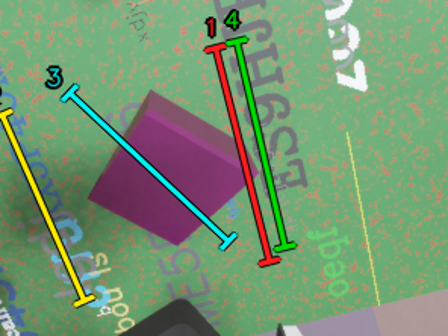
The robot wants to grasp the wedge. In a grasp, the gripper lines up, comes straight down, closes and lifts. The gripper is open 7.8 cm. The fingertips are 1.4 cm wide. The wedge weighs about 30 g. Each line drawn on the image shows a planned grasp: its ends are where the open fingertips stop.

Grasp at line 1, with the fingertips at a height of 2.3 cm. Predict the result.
It slips out of the fingers as they lift.
